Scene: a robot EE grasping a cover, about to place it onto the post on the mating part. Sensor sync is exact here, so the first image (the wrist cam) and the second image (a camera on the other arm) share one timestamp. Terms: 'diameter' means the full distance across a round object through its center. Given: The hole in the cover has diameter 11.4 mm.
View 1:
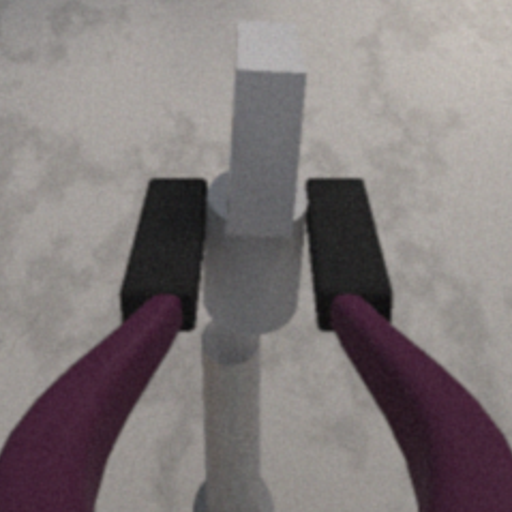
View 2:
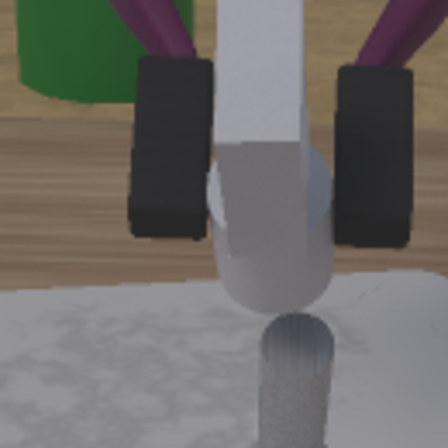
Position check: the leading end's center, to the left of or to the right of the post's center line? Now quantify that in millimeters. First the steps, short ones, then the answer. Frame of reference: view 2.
Leading end at [276, 263], post at [297, 344]
Gap along the axis ≈ 13.8 mm
Pushed straight on, it lands at [274, 315]
Its miss has a component of 25.3 px to the left
Scale that way ≈ 7.05 px/mm
Offset = 25.3 / 7.05 = 3.6 mm
So: 3.6 mm left
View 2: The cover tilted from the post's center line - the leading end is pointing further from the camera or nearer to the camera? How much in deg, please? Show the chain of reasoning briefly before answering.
If it were straight, the cover would be seen about 32° from end-on
It's seen about 29° from end-on
Its back end leans 32 - 29 = 3° nearer to the camera, so its leading end points further from the camera
So: 3° further
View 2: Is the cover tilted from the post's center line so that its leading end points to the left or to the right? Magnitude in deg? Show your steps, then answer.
Leading end at [276, 263]
30 mm back along its center line: [265, 138]
If it were straight, that would be at [282, 127]
The difference has a component of 16.4 px to the left
At about 8.44 px/mm, that's 16.4 / 8.44 = 1.9 mm
Its back end leans asin(1.9 / 30) = 4° that way, so its leading end points to the right
So: 4° right
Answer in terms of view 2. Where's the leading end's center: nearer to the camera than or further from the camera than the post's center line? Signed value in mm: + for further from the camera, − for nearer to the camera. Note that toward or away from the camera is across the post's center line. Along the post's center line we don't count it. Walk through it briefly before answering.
View 2: leading end at [276, 263], post at [297, 344]
View 1: leading end at [250, 296], post at [230, 337]
Let g be the gap along the axis, d the offset away from view 2's camera, and s the offset to the right in view 2
s ≈ -3.6 mm
In view 2 it looks 10.6 mm out along the axis: 0.49 g + 0.87 d + 0.01 s = 10.6
In view 1 it looks 5.6 mm out along the axis: 0.67 g - 0.74 d + 0.05 s = 5.6
Solving: g = 13.6 mm, d = 4.5 mm
So: 4.5
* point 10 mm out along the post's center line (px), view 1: [230, 292]
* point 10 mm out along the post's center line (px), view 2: [300, 308]
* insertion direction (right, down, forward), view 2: [-0.03, 0.34, 0.94]
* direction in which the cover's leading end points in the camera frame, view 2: [0.04, 0.30, 0.95]
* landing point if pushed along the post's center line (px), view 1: [250, 361]
